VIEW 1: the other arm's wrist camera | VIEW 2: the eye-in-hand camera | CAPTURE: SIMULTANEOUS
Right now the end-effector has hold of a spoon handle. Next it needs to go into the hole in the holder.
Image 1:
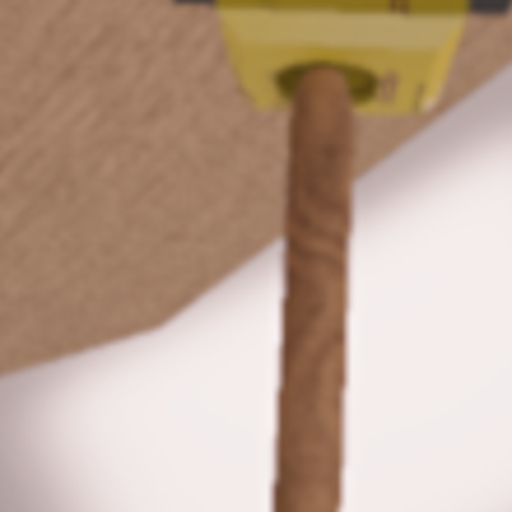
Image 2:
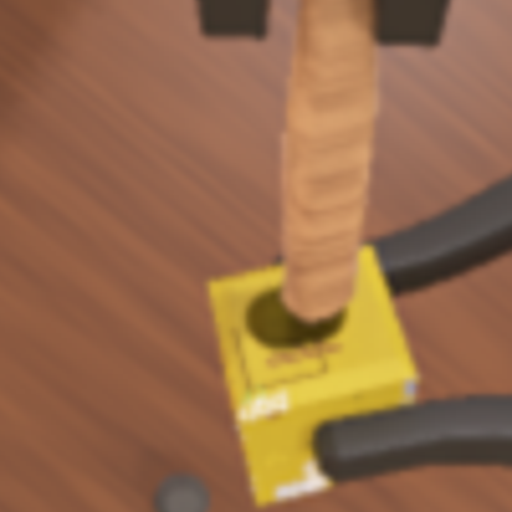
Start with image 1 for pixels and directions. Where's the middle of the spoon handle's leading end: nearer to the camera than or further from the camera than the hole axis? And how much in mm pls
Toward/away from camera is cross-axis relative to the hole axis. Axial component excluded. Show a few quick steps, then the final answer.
Image 1: leading end at (325, 79), hole at (326, 86)
Image 2: leading end at (318, 306), hole at (296, 314)
Let g be the gap along the axis, d the offset away from image 1's camera, and s the offset to the right in image 1
s ≈ -0.2 mm
In image 1 it looks -0.7 mm out along the axis: 0.94 g + 0.33 d = -0.7
In image 2 it looks 3.5 mm across the axis (right is positive): -0.99 d + 0.17 s = 3.5
Solving: g = 0.5 mm, d = -3.6 mm
Answer: 3.6 mm nearer
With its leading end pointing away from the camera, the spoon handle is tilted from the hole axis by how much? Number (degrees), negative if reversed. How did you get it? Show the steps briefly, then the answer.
If it were straight, the spoon handle would be seen about 70° from end-on
It's seen about 67° from end-on
Its back end leans 70 - 67 = 3° nearer to the camera, so its leading end points further from the camera
Answer: 3
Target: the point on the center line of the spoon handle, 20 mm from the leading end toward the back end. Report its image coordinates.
(317, 258)
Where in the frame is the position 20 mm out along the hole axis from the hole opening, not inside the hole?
(319, 261)
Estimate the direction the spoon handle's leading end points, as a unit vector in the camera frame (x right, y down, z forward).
[0.04, -0.96, 0.28]
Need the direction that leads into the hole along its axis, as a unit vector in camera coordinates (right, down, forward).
[0.04, -0.97, 0.23]
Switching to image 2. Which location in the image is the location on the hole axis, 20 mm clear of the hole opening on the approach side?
(290, 238)
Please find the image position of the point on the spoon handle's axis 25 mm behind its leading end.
(325, 205)
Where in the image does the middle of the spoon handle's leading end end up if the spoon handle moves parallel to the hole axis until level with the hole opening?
(318, 308)
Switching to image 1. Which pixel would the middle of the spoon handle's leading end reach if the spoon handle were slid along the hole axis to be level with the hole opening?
(325, 75)
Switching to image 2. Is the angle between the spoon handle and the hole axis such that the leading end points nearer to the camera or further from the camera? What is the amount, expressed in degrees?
1° nearer
